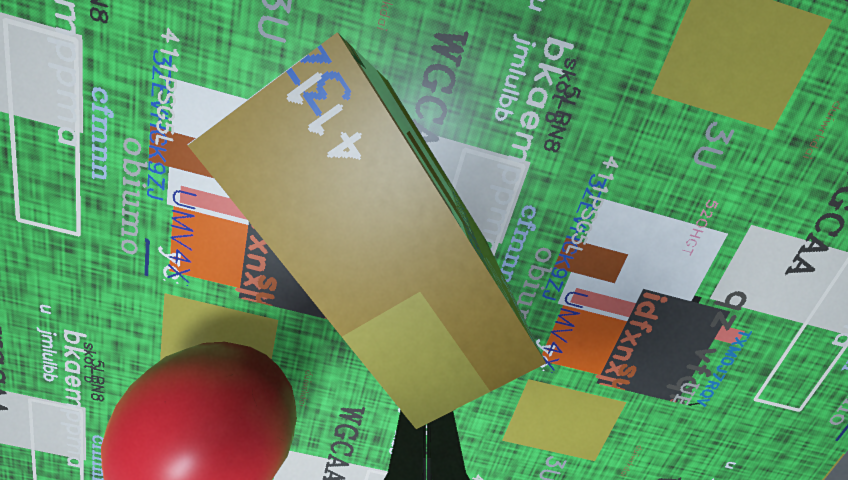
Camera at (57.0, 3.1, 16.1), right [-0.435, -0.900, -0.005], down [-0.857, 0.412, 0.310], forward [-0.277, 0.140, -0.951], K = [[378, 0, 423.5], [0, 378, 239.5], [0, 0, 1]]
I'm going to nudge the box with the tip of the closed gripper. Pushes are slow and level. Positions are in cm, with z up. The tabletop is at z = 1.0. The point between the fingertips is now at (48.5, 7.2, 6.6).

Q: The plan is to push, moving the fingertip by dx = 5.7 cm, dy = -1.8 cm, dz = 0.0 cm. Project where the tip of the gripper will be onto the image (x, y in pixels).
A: (396, 250)

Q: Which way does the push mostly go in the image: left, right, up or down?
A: up

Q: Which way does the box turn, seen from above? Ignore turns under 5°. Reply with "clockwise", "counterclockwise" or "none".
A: none
